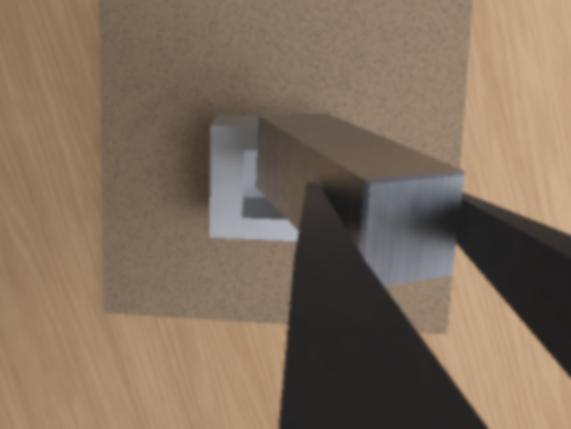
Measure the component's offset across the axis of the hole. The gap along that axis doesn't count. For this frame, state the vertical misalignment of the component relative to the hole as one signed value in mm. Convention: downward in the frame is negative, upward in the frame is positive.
+20 mm

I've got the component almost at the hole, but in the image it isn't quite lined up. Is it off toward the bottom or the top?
top

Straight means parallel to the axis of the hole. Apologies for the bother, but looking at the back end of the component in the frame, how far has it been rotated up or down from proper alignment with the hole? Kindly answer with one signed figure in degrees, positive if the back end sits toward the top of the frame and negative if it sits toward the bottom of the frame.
-4°

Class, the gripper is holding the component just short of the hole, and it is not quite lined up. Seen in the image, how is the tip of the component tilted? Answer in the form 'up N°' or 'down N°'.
up 4°

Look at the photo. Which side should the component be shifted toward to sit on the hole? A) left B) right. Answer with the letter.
A

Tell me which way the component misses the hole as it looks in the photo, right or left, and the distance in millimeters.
Right, 4 millimeters

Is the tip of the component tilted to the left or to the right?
The tip is tilted to the left.

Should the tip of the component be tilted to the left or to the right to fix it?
The tip should be tilted to the right.
